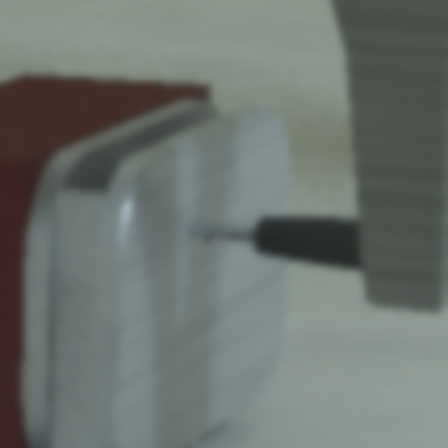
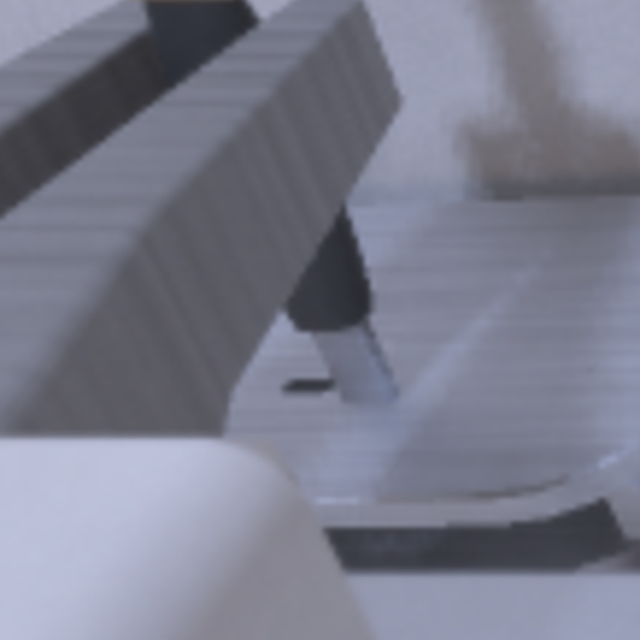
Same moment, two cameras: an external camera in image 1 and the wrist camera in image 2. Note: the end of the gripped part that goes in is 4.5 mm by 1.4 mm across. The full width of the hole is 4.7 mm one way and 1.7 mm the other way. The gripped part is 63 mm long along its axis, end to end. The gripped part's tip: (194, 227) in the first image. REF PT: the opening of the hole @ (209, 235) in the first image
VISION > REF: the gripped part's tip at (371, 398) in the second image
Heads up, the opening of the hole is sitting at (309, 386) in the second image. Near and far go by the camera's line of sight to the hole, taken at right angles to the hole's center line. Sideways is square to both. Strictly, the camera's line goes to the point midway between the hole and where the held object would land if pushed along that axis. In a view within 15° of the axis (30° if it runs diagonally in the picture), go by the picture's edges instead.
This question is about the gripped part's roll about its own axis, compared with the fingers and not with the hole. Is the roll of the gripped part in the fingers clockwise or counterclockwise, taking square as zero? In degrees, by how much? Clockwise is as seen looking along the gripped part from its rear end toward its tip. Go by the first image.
Hard to tell from this view: probably between 8° clockwise and 23° counterclockwise. A closer look or another angle would help.
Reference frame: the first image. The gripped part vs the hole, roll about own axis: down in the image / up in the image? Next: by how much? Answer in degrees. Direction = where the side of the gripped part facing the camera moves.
Unclear from this view: probably between 4° up and 27° down. I'd look again from closer, or from another side.
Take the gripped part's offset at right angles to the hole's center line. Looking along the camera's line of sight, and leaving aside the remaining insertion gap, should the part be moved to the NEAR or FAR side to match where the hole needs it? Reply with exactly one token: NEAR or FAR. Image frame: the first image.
FAR
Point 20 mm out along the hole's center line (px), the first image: (369, 248)
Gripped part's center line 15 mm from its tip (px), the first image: (313, 239)
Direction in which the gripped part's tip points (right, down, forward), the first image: [-0.86, -0.11, 0.49]
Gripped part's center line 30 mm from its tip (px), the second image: (226, 73)
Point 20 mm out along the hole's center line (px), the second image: (191, 183)
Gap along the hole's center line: 0 mm
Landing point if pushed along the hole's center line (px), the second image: (373, 401)
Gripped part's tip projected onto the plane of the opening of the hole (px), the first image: (192, 227)
